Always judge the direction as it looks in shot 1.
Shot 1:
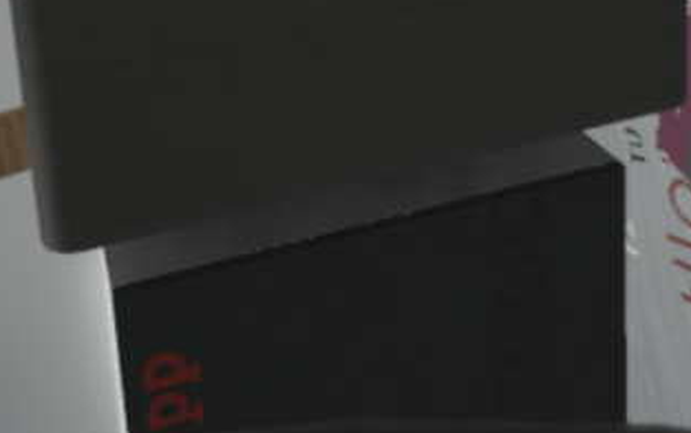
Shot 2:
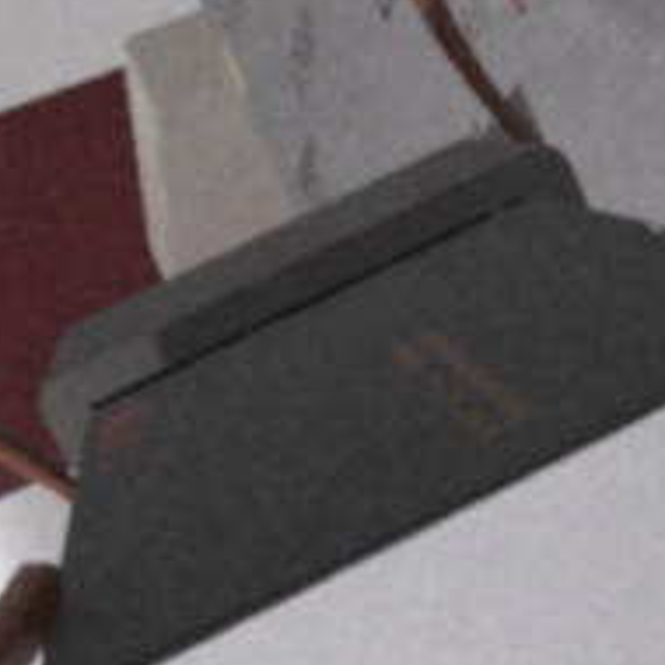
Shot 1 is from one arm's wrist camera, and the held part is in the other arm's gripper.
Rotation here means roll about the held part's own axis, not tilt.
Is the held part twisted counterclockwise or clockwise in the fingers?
Clockwise
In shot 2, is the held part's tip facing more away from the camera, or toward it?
Away
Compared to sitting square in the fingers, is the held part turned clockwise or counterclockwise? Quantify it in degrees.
Clockwise, 22°
